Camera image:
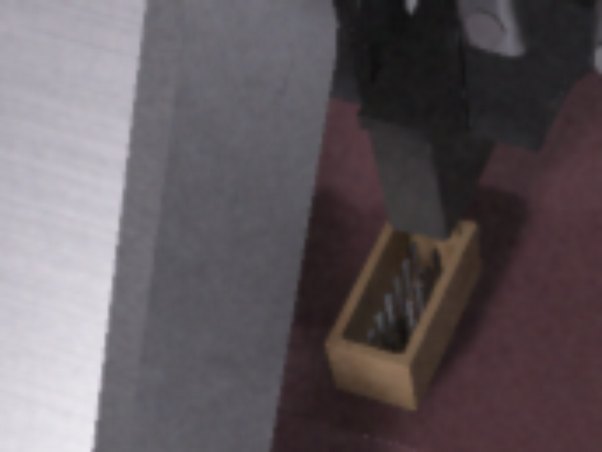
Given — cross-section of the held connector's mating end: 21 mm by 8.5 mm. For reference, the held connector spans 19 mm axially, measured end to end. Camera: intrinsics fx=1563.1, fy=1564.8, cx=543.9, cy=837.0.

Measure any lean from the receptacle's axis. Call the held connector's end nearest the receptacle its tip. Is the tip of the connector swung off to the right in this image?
Yes.
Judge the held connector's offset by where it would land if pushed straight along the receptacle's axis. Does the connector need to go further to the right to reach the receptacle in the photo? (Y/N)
N
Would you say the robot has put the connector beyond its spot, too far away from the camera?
Yes
